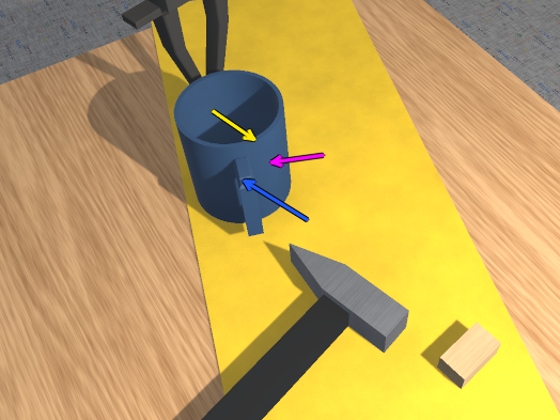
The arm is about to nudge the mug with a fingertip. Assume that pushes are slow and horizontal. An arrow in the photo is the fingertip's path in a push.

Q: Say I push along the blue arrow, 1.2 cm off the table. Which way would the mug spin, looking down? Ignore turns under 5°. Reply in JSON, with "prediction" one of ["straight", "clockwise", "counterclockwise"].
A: {"prediction": "straight"}
